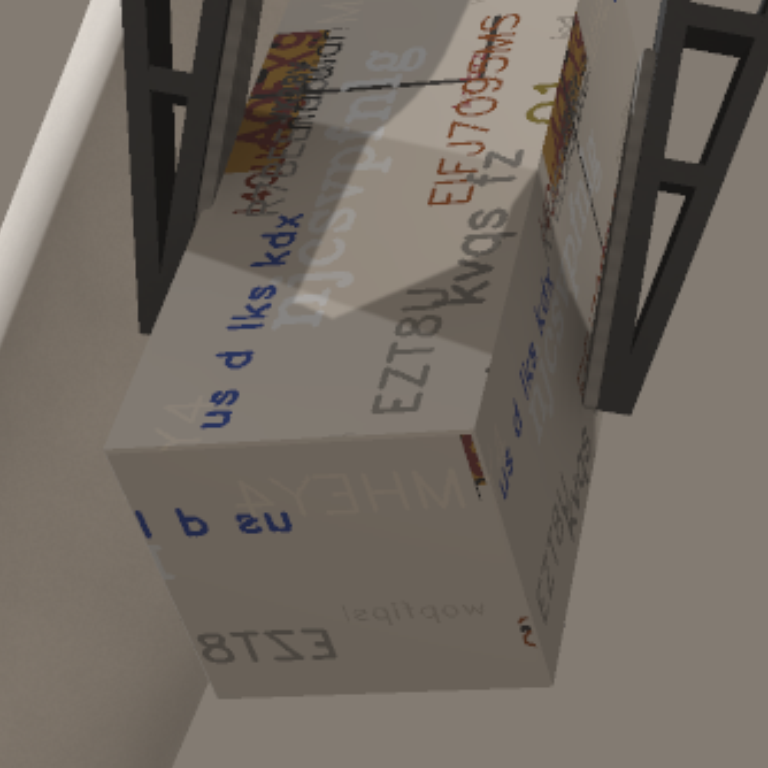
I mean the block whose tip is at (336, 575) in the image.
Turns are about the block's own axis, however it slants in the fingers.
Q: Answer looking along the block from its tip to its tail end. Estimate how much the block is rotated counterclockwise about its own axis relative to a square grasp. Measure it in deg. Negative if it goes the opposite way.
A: 19.4
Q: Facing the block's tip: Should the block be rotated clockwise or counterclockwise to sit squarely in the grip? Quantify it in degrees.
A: clockwise, 19.4°
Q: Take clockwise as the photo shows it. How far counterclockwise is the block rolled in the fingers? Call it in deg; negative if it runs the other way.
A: 19.4
